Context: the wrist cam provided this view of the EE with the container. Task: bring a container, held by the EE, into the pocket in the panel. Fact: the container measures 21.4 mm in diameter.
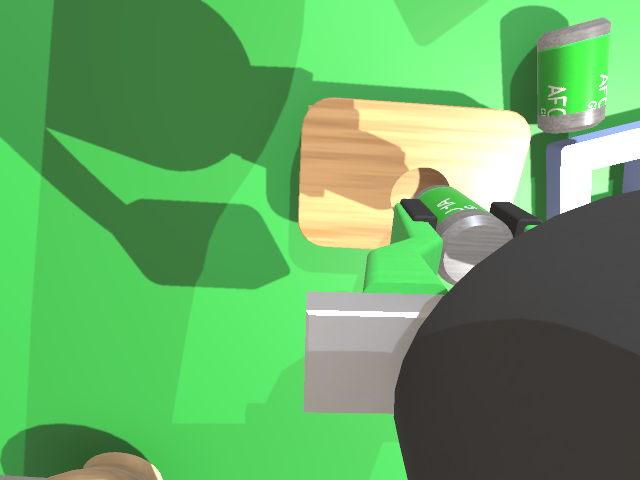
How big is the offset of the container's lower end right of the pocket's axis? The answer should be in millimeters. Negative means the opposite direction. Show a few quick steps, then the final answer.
Leading end at (434, 212), pocket at (420, 197)
Gap along the axis ≈ 16.8 mm
Pushed straight in, it lands at (421, 199)
Its miss has a component of 1.3 px right
Scale that way ≈ 2.48 px/mm
Offset = 1.3 / 2.48 = 0.5 mm
=> 0.5

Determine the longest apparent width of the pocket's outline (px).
62

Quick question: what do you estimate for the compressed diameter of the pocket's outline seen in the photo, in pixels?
55

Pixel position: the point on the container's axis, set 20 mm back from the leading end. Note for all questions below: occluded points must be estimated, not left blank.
(455, 233)

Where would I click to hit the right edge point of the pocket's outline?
(450, 197)

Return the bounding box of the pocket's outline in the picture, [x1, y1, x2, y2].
[390, 167, 450, 225]

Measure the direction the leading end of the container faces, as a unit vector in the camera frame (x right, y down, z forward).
[-0.02, -0.38, 0.92]

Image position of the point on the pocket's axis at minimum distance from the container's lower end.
(433, 210)

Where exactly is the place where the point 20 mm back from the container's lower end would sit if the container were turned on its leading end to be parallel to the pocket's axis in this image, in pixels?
(455, 233)
